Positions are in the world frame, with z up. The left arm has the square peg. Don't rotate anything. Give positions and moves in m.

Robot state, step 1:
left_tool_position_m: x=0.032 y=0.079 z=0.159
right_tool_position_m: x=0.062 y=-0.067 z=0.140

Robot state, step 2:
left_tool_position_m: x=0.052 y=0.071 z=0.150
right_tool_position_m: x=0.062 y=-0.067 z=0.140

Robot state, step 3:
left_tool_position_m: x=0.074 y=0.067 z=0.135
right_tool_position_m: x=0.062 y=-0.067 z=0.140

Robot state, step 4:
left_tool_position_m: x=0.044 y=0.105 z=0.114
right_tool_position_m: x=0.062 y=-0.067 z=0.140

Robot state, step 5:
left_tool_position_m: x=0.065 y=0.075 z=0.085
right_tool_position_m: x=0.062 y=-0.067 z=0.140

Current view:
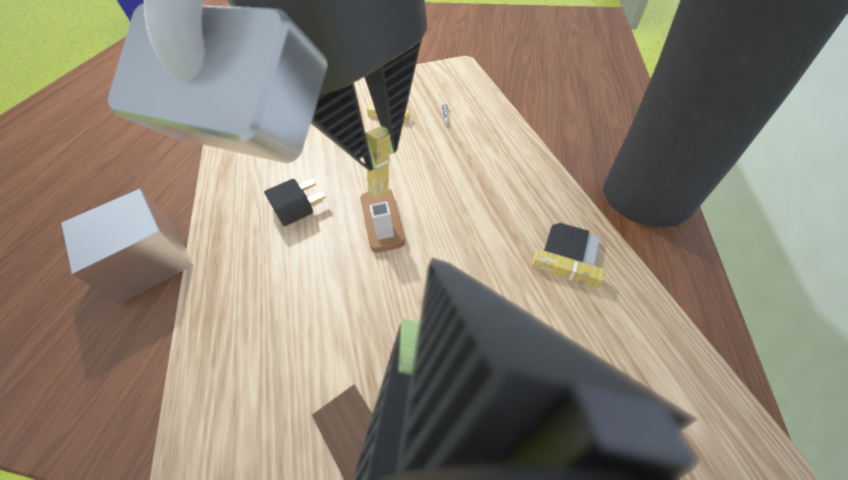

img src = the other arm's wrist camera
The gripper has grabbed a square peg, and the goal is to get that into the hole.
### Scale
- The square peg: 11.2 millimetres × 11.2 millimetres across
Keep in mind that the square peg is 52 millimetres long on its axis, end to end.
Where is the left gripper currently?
x=0.065 y=0.075 z=0.085
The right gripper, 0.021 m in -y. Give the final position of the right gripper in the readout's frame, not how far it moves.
x=0.062 y=-0.088 z=0.140
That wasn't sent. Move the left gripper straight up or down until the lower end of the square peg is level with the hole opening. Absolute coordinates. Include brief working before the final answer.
Now at x=0.065 y=0.075 z=0.085
Move by x=0.000 y=0.000 z=-0.019
x: 0.065 + 0.000 = 0.065
y: 0.075 + 0.000 = 0.075
z: 0.085 - 0.019 = 0.066
Final answer: x=0.065 y=0.075 z=0.066
